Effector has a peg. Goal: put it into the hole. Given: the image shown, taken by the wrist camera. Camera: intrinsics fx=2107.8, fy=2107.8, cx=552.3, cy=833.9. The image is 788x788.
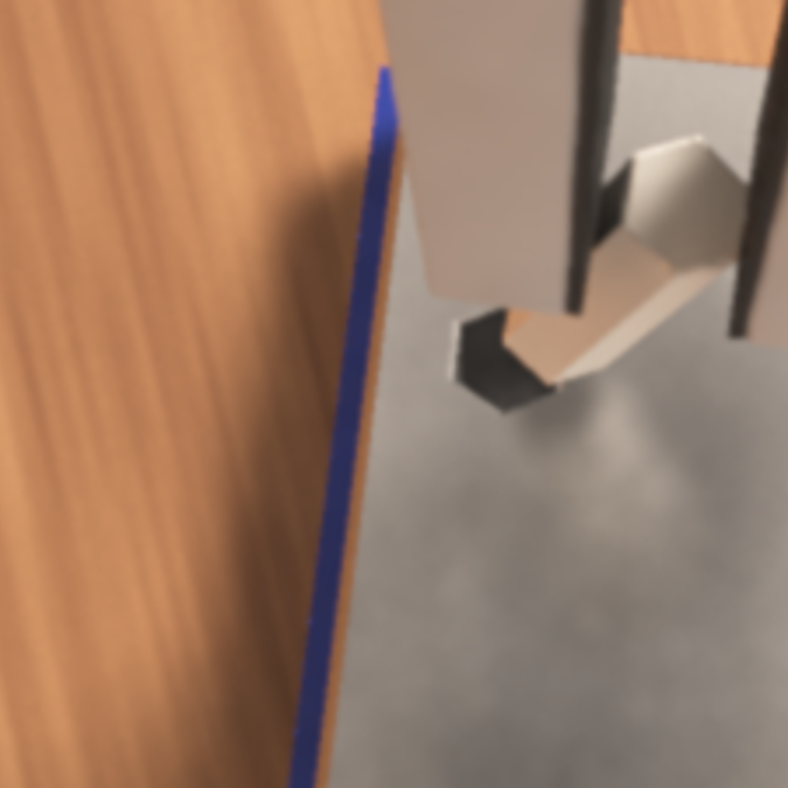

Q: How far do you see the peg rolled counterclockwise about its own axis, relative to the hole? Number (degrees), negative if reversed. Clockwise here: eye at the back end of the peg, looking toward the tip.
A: -3
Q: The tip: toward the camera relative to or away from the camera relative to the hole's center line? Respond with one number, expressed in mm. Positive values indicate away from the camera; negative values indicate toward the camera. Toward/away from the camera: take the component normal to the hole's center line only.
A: -0.6
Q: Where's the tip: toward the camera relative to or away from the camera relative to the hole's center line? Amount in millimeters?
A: Toward, 0.6 mm
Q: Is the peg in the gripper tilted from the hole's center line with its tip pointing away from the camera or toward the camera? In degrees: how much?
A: Away, 10°
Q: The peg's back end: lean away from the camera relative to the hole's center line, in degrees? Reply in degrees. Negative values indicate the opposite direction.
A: -10
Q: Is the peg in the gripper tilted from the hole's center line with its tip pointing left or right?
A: Left
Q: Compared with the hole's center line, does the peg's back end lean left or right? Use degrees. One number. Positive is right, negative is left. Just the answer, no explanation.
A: 14
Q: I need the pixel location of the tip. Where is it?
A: (558, 326)
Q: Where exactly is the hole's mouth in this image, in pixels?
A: (508, 354)
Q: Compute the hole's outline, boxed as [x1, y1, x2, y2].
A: [453, 302, 562, 408]
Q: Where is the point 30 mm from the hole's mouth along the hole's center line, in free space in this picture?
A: (507, 104)
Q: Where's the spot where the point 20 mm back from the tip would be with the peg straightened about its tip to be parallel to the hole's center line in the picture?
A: (566, 160)
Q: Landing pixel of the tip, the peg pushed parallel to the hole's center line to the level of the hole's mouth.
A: (556, 364)
